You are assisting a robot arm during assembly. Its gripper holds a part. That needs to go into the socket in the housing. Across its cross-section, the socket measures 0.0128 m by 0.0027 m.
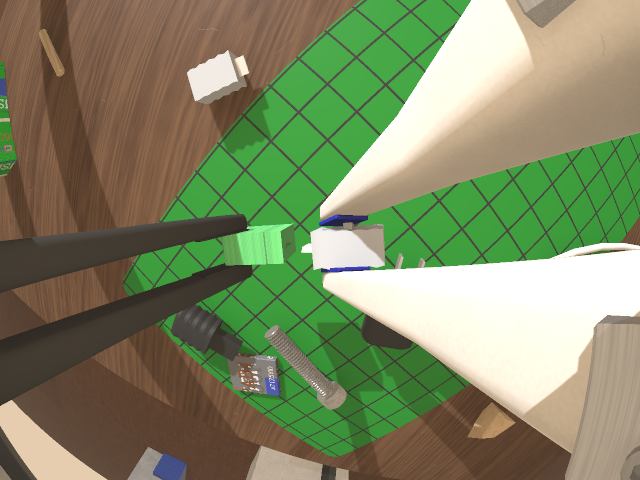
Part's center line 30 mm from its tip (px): [378, 244]
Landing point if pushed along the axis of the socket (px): [289, 248]
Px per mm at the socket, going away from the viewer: 0.6
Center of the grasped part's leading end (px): [305, 247]
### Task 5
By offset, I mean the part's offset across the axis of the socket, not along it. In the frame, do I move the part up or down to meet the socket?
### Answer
up
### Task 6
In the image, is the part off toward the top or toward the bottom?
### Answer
Bottom
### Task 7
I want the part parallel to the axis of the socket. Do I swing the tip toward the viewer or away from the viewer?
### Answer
Toward
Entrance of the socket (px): [289, 242]
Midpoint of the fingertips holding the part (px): [334, 247]
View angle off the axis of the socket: 76 deg
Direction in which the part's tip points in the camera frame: [-0.97, 0.05, 0.22]
